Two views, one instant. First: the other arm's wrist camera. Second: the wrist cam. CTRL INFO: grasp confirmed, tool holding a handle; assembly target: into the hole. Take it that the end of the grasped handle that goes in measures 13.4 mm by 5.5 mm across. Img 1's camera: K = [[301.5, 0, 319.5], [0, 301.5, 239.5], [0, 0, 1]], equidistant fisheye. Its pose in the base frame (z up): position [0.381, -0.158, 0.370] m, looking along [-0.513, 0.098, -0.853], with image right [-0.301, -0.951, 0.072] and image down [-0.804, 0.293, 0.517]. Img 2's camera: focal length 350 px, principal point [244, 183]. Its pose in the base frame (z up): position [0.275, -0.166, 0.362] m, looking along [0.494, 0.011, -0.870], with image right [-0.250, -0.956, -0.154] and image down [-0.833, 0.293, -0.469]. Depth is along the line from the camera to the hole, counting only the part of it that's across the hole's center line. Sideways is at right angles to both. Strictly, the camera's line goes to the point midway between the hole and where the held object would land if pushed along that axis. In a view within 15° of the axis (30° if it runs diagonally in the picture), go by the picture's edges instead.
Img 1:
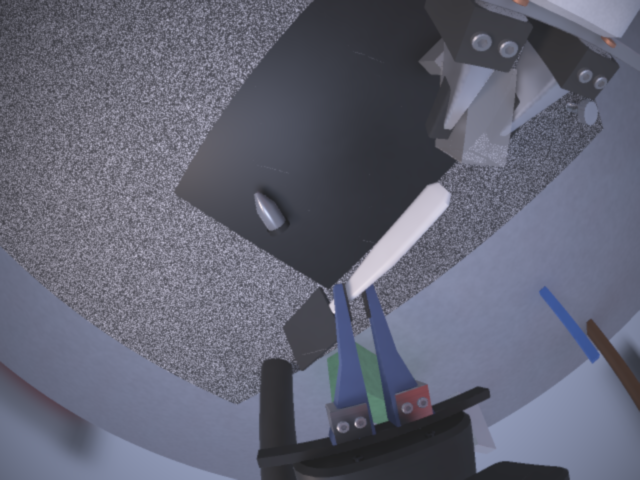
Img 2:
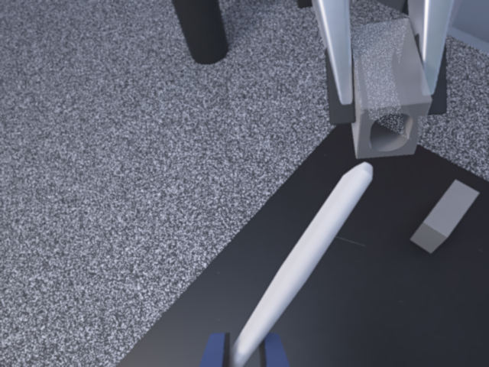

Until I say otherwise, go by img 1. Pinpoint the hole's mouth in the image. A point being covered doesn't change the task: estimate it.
[468, 155]
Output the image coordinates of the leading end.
[444, 188]
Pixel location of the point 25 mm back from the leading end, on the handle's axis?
[406, 231]
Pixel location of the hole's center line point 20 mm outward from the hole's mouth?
[460, 200]
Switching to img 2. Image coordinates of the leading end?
[363, 168]
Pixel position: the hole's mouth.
[389, 133]
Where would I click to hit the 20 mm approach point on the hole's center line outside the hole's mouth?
[400, 186]
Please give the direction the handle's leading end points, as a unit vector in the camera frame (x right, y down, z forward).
[0.59, -0.76, 0.26]
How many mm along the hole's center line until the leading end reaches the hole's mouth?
13.9 mm
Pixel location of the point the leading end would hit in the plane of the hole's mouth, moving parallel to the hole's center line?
[358, 132]
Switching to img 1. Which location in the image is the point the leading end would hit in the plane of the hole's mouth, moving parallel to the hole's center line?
[448, 155]
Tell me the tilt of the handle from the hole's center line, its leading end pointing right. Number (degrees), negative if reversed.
+31
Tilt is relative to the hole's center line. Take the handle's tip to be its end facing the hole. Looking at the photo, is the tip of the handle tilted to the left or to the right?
To the right.
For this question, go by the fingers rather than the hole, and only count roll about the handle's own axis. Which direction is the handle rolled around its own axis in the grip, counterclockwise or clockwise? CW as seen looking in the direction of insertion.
Clockwise
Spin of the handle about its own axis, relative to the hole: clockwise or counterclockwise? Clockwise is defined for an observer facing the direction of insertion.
Clockwise
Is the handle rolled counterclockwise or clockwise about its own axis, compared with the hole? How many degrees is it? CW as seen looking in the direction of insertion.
Clockwise, 29°
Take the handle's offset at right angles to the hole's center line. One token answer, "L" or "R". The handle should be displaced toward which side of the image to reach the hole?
R
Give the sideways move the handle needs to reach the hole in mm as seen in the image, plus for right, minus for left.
+8.0 mm
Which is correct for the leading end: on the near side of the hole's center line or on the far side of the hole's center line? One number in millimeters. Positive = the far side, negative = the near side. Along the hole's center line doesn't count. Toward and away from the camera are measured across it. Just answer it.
-6.6
